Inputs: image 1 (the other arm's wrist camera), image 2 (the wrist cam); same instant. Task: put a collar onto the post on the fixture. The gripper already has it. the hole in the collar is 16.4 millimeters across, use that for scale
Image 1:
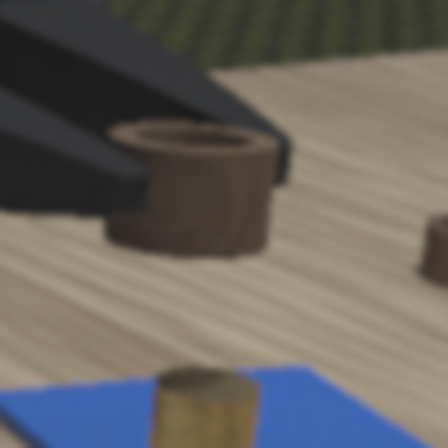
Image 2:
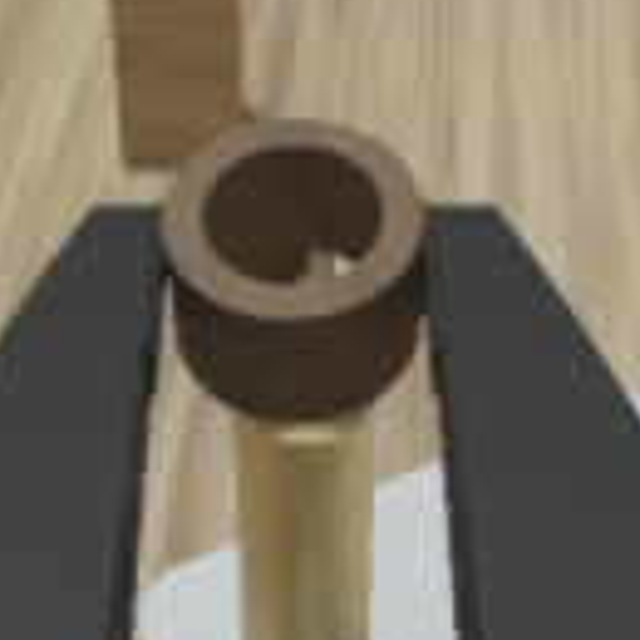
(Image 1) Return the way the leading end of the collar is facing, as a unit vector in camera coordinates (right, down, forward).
[-0.05, 0.93, 0.37]

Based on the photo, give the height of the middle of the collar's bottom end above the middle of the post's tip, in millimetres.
18.4 mm

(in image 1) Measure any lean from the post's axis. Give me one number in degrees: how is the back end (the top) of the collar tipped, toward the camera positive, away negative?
-4°

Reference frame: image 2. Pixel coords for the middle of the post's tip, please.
(305, 382)

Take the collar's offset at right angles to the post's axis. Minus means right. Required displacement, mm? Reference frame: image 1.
-5.5 mm

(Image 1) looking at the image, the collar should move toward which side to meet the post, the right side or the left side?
the right side

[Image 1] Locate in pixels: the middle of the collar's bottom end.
(184, 242)

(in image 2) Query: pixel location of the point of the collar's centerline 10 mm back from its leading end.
(294, 246)

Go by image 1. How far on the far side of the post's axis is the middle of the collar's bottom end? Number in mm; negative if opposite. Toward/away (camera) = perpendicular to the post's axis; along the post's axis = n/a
6.0

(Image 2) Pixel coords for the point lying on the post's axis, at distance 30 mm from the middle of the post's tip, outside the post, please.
(306, 166)

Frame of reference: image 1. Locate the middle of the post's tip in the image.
(207, 384)

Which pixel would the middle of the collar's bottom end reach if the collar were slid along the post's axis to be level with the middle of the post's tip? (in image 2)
(298, 448)

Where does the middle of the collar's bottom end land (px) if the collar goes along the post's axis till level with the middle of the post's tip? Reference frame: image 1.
(170, 366)

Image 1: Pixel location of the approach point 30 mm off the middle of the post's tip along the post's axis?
(232, 175)

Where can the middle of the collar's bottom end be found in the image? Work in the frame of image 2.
(298, 318)

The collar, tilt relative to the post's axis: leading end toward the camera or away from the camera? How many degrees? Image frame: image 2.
Away, 4°

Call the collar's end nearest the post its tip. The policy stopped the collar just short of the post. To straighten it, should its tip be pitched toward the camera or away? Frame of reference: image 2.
Its tip should be pitched toward the camera.
